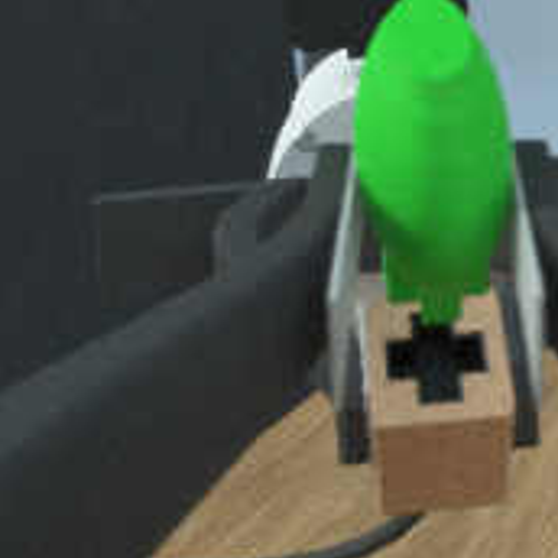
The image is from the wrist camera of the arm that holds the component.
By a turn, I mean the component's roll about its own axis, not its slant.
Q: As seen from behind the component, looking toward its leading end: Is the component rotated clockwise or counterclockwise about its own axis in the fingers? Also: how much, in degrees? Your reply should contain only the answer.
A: Counterclockwise, 6.6 degrees
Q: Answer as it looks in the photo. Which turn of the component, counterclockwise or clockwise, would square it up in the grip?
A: Clockwise
